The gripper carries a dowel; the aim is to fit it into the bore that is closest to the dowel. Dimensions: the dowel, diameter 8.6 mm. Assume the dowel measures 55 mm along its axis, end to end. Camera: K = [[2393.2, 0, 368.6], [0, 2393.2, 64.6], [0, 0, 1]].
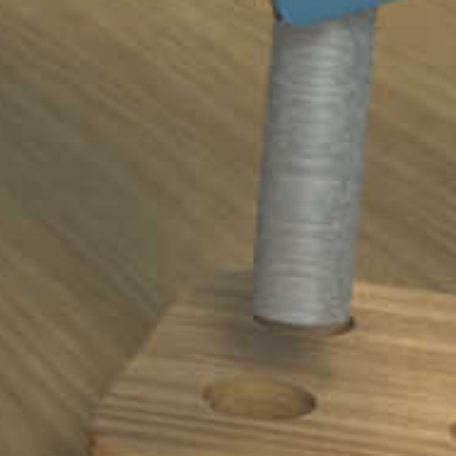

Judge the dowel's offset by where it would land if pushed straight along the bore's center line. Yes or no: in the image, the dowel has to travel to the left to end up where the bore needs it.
Yes
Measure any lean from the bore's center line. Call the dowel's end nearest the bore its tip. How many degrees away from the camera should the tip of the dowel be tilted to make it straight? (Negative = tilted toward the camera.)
6°
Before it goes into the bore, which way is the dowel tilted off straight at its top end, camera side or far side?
Far side
